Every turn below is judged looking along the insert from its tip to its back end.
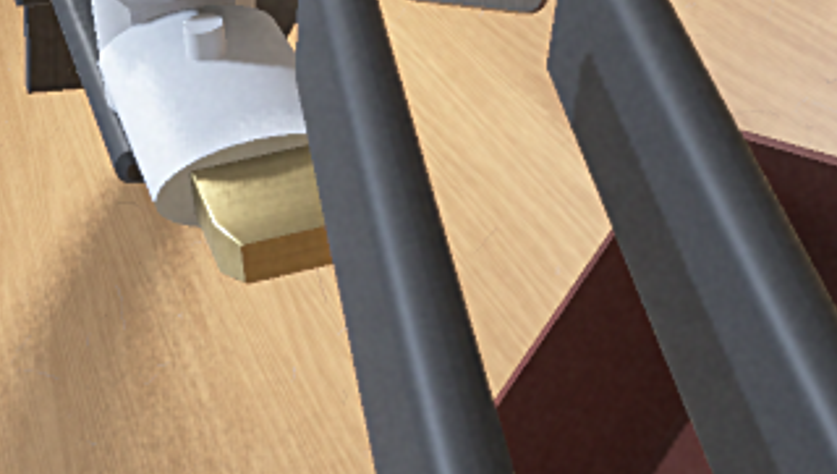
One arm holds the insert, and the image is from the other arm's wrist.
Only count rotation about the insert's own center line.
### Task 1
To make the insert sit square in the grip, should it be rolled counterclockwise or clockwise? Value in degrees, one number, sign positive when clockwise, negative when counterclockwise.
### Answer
8
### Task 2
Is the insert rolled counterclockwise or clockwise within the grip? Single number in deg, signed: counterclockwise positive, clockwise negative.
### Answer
8
